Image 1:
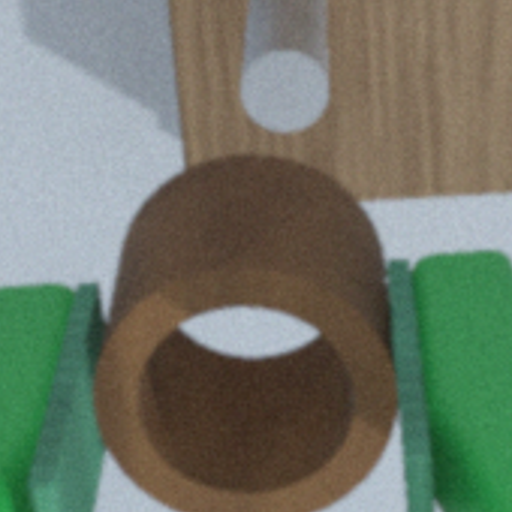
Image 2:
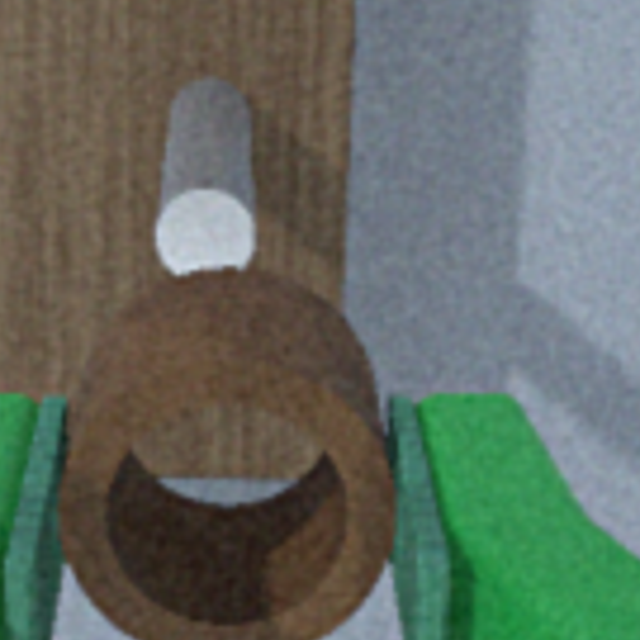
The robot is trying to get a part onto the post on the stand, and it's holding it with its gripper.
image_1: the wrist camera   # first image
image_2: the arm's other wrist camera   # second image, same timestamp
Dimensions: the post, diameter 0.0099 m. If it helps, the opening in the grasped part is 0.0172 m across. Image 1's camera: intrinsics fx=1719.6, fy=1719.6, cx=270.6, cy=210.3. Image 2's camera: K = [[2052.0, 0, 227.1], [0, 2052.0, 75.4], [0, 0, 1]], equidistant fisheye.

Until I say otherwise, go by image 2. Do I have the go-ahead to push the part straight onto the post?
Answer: Yes. It's lined up and straight, so guide it straight on.
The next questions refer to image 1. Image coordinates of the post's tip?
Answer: [284, 91]
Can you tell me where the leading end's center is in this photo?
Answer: [252, 274]
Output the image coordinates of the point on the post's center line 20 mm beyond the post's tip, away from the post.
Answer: [282, 166]
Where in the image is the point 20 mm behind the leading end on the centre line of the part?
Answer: [246, 394]
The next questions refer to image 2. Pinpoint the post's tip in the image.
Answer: [205, 236]
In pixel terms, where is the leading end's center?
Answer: [228, 406]
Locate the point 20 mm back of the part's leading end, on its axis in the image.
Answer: [227, 511]
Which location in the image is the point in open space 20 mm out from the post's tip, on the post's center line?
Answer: [203, 301]
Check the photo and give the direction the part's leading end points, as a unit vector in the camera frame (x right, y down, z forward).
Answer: [0.00, -0.22, 0.98]
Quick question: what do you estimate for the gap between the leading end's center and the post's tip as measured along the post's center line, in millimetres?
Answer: 44.1 mm
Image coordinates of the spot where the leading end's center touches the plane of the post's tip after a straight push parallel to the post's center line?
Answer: [228, 243]
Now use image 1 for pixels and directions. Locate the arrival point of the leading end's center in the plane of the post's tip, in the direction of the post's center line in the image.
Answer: [263, 87]
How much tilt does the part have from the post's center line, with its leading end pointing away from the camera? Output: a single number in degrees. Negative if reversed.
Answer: 0.0
